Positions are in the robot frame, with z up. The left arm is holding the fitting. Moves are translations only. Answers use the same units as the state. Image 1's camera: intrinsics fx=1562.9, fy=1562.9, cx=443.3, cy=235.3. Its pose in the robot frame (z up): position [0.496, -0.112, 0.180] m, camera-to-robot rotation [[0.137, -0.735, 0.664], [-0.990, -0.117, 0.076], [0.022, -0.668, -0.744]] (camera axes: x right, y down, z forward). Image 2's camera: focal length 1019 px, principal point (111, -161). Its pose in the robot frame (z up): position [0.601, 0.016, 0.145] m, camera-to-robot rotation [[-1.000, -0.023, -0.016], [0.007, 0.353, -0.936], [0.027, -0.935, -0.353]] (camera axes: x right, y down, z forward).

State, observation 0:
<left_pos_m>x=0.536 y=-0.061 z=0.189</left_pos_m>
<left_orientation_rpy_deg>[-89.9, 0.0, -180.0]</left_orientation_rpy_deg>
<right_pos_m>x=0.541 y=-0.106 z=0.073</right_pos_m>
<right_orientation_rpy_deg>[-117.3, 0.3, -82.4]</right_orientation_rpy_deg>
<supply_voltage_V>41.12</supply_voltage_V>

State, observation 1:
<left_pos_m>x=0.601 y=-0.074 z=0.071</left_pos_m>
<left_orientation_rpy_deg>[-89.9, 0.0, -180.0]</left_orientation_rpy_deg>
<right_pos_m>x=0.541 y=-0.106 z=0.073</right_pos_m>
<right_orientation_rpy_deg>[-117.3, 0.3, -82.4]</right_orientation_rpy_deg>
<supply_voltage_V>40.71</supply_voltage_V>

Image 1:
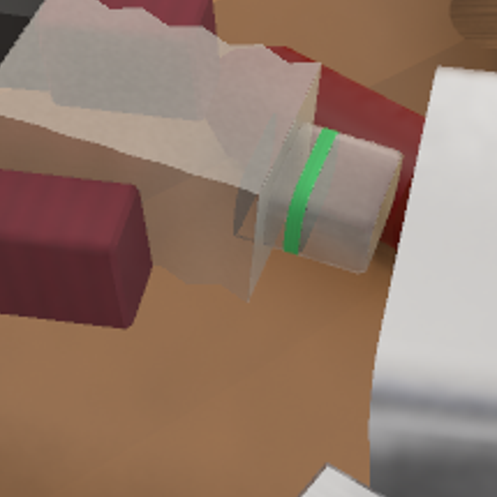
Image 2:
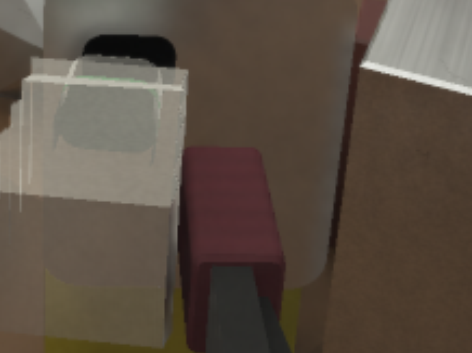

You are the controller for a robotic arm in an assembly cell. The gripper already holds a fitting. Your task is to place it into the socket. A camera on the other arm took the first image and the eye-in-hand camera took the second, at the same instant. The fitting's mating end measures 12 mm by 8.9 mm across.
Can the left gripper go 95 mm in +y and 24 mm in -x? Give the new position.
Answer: x=0.577 y=0.021 z=0.071
